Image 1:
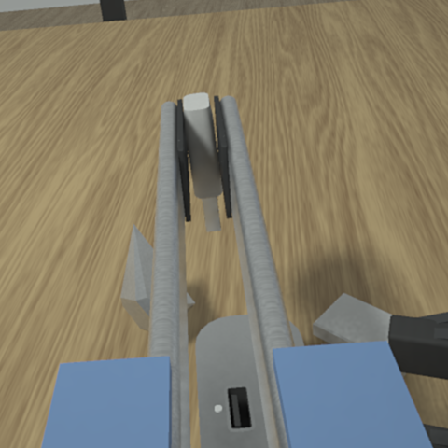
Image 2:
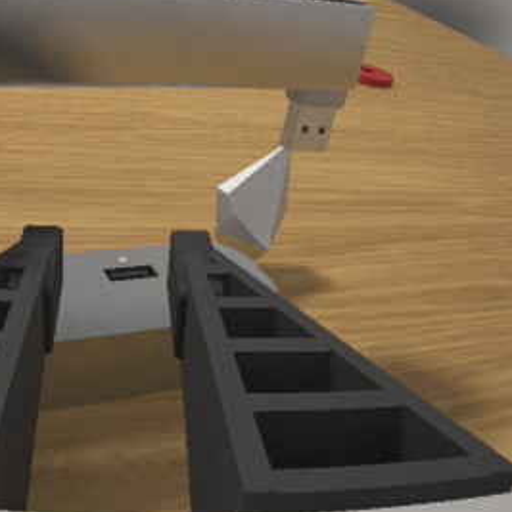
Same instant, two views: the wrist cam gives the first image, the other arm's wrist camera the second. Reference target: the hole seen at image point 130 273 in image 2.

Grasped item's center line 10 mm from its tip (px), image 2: (312, 110)
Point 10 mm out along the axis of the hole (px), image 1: (236, 379)
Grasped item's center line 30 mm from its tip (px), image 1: (200, 130)
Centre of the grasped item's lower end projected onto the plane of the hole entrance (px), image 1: (221, 300)
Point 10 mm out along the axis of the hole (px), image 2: (138, 237)
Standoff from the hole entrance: 31.0 mm
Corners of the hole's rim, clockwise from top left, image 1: (226, 388), (246, 386), (252, 427), (231, 429)
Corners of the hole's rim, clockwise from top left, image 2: (101, 269), (150, 264), (159, 276), (110, 282)
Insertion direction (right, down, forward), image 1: [0.12, 0.89, 0.44]
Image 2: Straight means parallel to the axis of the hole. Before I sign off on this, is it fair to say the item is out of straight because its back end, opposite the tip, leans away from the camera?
Yes
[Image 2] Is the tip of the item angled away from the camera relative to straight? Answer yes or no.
no
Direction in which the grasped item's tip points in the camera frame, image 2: [-0.17, 0.91, 0.37]
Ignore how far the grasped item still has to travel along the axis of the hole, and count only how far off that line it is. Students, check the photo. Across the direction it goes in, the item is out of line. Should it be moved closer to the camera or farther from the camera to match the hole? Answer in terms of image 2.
Closer
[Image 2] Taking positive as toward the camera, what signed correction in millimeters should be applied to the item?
+25.4 mm
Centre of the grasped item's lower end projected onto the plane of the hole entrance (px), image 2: (271, 254)
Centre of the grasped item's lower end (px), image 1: (212, 221)
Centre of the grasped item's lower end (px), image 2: (302, 148)
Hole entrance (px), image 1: (239, 407)
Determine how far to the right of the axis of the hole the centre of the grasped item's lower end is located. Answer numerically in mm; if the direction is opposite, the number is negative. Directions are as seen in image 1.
-2.0
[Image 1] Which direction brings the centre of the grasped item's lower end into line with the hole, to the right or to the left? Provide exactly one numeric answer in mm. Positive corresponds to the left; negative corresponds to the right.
-2.0
